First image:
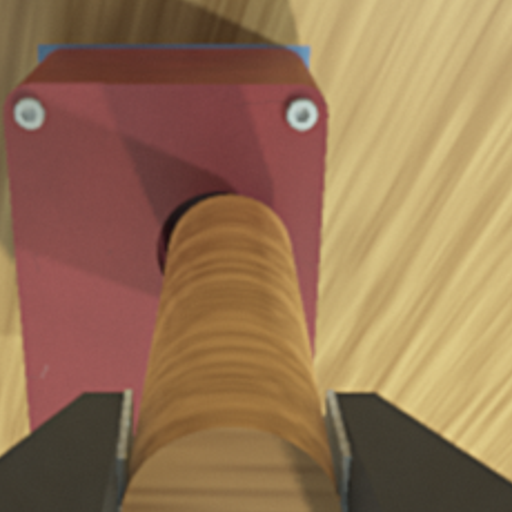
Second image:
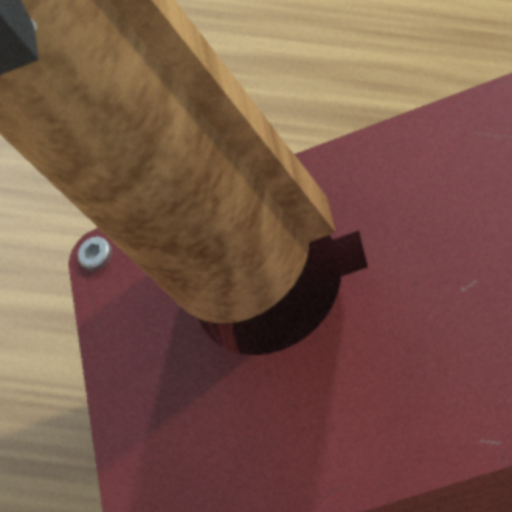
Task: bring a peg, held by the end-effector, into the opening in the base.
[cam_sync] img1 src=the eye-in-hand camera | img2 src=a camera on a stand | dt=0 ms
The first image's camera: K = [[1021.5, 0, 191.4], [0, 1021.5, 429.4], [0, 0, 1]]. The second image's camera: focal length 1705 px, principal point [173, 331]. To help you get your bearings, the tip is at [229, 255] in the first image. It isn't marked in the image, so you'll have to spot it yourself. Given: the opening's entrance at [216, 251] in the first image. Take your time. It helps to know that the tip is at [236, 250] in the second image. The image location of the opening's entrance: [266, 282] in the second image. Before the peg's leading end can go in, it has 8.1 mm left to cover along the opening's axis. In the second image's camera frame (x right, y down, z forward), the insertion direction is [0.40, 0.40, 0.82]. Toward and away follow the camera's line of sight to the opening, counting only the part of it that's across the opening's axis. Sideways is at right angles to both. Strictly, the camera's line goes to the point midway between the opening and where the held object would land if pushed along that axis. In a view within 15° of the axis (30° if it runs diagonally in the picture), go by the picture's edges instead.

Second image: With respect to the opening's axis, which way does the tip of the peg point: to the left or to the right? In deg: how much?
2 deg right
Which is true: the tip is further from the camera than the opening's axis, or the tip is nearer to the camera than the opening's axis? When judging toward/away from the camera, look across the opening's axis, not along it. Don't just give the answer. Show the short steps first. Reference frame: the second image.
The second image: tip at [236, 250], opening at [266, 282]
The first image: tip at [229, 255], opening at [216, 251]
Let g be the gap along the axis, d the offset away from the second image's camera, and s the offset to the right in the second image
s ≈ -0.5 mm
In the second image it looks 7.0 mm out along the axis: 0.55 g + 0.83 d = 7.0
In the first image it looks 2.6 mm across the axis (right is positive): 0.93 d + 0.37 s = 2.6
Solving: g = 8.2 mm, d = 3.0 mm
Answer: further
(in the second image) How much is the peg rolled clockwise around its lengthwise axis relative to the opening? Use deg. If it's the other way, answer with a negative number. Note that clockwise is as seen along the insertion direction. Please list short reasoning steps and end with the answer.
Across its tip, its midline runs from [155, 281] to [319, 219]
Matched to the opening, that would run from [155, 281] to [319, 219]
So it's rolled about 0°
Answer: 0
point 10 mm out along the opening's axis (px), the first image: [217, 266]
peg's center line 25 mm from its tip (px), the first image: [230, 295]
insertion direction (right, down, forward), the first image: [0.02, -0.47, 0.88]
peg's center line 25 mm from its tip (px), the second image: [169, 179]
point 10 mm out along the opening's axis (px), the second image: [244, 255]
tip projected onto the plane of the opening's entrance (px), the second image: [254, 272]
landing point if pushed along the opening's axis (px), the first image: [229, 243]
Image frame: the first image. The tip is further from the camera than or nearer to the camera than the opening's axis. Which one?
nearer
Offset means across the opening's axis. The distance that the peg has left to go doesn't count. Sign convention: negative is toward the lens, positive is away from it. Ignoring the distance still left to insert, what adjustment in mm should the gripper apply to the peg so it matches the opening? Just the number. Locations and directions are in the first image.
1.6
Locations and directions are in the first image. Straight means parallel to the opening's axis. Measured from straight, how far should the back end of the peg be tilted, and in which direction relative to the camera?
2°, away from the camera
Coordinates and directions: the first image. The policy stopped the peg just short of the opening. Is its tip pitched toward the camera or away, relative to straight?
Its tip is pitched away from the camera.
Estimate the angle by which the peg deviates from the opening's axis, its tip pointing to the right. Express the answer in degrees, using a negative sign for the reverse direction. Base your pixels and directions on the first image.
+1
